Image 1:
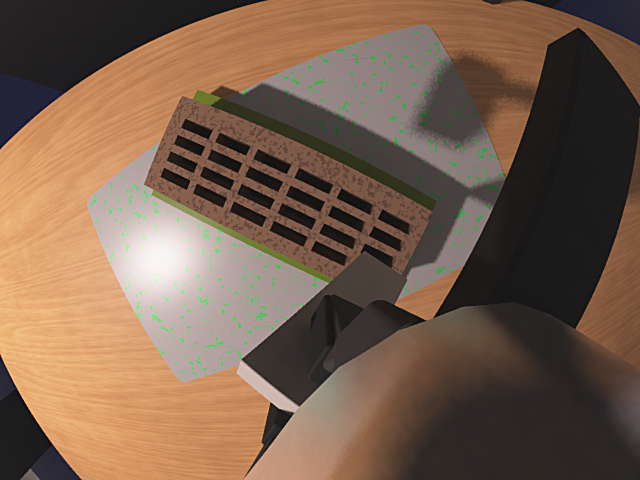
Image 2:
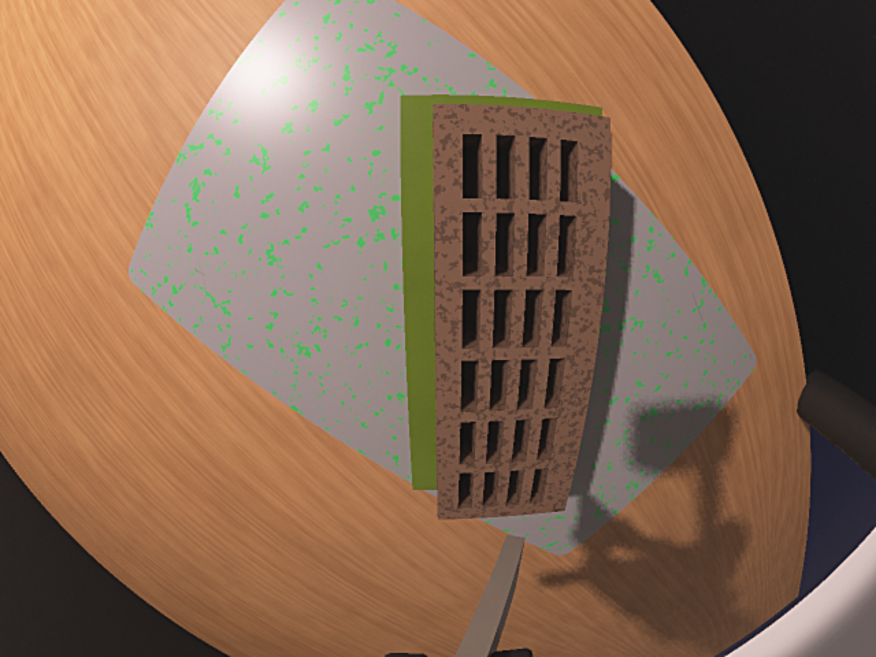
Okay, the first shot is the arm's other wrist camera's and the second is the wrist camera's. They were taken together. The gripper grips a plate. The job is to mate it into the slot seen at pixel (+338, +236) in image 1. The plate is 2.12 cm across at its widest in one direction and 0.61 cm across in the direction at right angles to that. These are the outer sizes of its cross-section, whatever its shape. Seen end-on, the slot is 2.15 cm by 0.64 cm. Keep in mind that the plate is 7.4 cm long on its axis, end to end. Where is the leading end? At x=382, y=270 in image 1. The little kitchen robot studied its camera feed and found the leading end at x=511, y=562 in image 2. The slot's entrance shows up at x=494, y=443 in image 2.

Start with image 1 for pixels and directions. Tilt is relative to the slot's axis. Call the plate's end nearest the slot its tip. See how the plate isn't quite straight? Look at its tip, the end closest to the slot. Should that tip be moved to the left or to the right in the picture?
Left
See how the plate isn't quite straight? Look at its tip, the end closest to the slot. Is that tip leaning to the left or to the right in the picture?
Right
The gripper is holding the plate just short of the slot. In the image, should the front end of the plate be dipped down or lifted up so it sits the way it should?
down
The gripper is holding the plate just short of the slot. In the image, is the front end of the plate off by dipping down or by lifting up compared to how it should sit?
up
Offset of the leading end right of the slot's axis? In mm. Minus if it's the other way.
+15.0
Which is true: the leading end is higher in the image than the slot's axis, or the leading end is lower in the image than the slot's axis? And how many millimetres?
lower, 6.9 mm
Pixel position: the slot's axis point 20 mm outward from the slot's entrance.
x=341, y=242
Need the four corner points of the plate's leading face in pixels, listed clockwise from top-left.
x=364, y=250, x=407, y=279, x=400, y=290, x=358, y=261
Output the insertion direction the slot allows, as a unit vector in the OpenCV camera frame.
[0.00, -0.16, 0.99]
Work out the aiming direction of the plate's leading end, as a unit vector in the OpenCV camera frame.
[0.47, -0.28, 0.84]
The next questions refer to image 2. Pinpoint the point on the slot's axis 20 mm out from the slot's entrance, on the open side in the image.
x=502, y=474
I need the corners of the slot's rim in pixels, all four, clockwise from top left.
x=488, y=421, x=504, y=420, x=500, y=463, x=485, y=463
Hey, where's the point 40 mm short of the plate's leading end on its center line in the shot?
x=485, y=637
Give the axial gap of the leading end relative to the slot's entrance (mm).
48.4 mm
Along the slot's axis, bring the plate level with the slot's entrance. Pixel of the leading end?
x=492, y=473
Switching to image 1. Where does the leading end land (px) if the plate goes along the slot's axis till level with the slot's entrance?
x=364, y=248
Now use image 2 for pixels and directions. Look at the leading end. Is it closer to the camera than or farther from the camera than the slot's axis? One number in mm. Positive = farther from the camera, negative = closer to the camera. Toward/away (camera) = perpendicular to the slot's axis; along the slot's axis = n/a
+16.1
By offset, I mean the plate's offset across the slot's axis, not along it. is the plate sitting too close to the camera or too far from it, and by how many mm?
too far from the camera, 16.1 mm
